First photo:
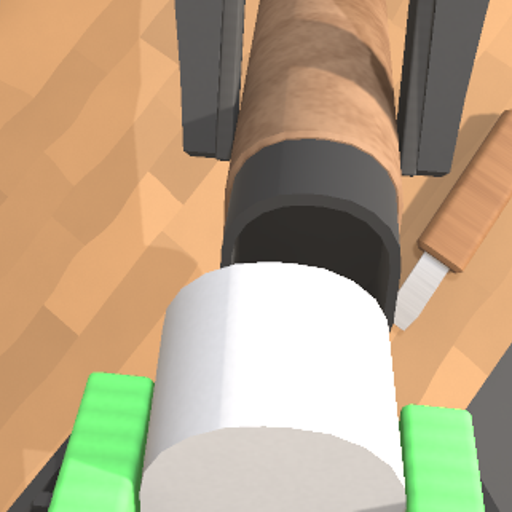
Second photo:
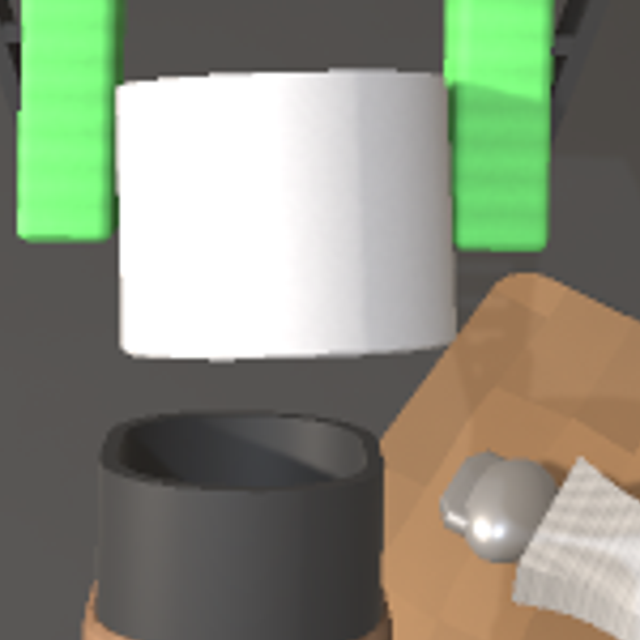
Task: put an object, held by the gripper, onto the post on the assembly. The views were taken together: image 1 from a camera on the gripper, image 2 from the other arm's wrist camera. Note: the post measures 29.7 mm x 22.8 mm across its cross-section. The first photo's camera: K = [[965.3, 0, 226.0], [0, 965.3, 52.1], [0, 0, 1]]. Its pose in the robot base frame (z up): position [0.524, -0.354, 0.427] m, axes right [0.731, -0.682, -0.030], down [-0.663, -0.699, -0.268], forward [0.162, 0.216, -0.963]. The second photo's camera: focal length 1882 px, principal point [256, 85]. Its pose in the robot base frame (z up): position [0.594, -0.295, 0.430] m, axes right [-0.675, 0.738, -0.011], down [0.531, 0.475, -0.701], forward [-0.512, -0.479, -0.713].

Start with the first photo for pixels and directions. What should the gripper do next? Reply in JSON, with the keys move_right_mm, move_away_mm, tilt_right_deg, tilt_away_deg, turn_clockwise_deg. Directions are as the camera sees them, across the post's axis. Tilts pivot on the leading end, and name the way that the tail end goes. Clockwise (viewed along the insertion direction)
{"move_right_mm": 3.7, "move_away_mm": -4.9, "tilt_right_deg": -3, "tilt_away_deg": -5, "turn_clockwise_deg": 0}

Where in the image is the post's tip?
[308, 287]

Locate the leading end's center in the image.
[273, 359]

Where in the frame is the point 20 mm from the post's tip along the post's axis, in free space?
[301, 411]

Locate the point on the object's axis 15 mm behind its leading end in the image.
[271, 469]

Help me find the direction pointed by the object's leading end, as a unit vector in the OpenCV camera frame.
[0.06, -0.56, 0.83]

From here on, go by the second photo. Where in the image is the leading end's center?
[288, 342]

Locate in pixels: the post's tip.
[242, 447]

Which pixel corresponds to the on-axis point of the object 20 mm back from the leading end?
[280, 106]

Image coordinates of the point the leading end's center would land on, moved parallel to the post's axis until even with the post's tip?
[286, 435]

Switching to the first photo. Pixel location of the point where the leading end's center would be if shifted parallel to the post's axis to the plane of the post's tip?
[277, 313]
